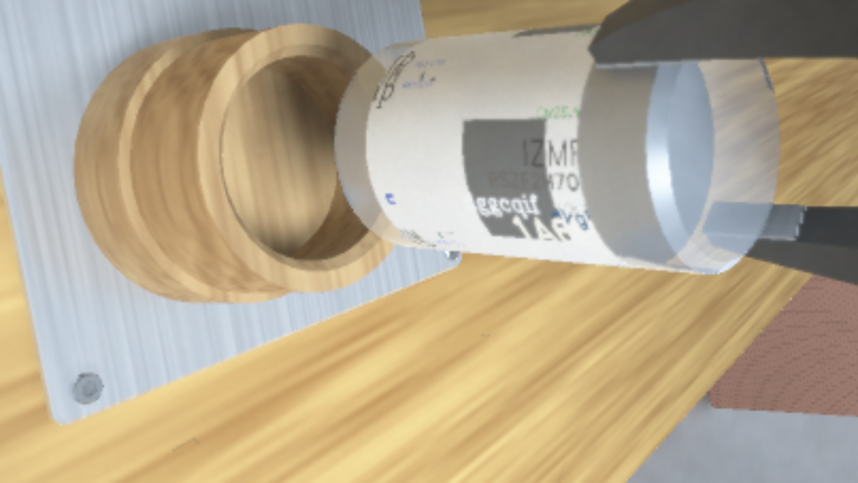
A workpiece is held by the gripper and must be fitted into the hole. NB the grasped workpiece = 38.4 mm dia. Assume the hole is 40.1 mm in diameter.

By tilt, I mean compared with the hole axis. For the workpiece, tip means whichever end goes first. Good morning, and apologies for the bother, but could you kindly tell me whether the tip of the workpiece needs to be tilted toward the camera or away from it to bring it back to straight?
Toward

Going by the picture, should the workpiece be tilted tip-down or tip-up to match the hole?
tip-down

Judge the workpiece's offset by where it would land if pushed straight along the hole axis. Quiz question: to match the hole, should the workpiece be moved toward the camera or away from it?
Toward it

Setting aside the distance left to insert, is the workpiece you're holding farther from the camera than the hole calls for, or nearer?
Farther

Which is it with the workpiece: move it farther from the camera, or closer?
Move it closer to the camera, 4.5 mm.
